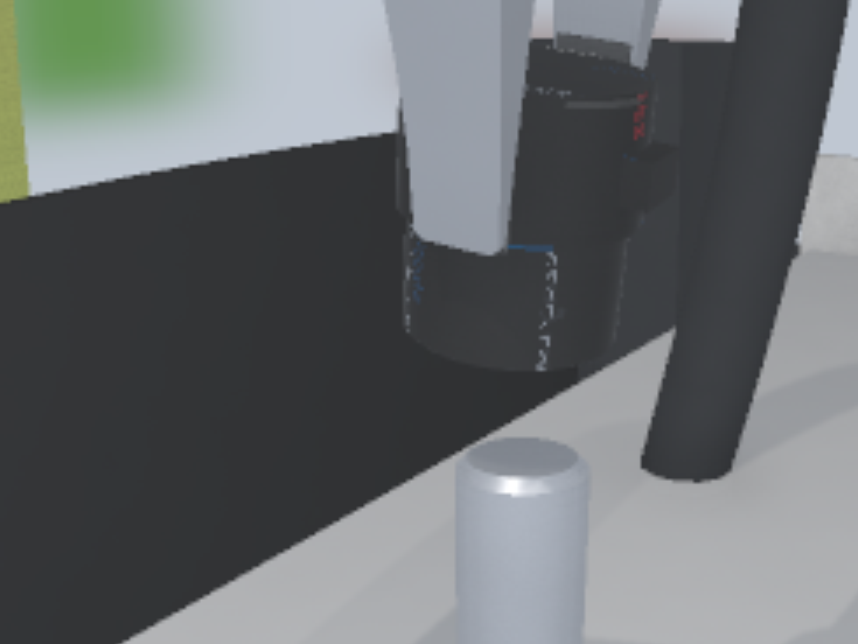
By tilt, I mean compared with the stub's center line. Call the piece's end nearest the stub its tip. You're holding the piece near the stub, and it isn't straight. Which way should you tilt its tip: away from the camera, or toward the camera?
toward
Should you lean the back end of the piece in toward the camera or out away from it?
away
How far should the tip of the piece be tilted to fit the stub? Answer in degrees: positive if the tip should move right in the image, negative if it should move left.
+4.8°
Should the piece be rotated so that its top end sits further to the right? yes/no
no
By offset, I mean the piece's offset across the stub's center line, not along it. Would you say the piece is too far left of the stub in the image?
Yes
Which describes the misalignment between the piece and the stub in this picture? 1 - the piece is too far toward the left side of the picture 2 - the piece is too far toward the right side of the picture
1
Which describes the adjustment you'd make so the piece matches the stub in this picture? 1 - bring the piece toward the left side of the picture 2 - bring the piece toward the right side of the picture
2
